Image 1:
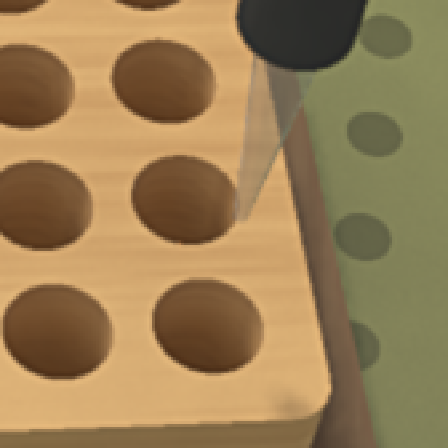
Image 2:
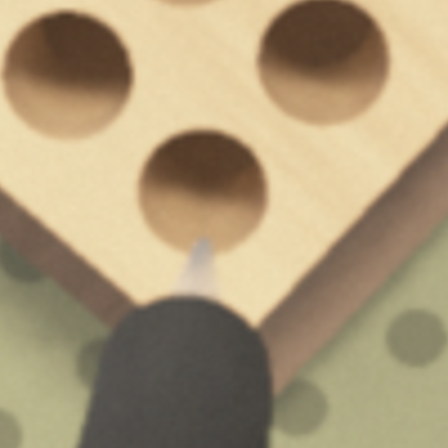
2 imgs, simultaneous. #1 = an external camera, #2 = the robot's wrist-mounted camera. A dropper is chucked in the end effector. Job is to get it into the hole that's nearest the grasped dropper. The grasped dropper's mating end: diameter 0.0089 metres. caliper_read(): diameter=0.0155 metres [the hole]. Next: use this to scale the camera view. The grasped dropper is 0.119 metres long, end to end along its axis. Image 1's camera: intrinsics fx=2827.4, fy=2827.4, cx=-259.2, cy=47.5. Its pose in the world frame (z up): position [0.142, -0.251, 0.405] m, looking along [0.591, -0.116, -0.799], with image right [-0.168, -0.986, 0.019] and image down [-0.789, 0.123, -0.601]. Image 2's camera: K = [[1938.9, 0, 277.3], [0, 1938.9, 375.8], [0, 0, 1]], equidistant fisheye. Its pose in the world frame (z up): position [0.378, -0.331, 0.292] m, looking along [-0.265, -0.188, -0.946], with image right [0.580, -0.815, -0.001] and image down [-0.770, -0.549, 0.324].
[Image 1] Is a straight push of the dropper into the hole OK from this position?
Yes. It's lined up and straight, so push it straight in.
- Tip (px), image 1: (240, 217)
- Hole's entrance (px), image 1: (207, 325)
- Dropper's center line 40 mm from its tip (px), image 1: (294, 31)
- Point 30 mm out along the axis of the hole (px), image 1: (242, 204)
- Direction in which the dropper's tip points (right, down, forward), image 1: [-0.02, 0.60, 0.80]
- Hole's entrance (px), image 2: (203, 192)
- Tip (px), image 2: (203, 246)
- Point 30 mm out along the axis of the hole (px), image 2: (191, 261)
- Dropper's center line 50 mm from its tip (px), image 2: (180, 411)
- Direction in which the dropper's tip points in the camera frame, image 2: [0.00, -0.32, 0.95]
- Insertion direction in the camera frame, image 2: [0.00, -0.32, 0.95]
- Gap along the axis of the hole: 26 mm
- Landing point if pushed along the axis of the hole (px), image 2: (211, 189)
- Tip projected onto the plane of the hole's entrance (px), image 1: (210, 319)
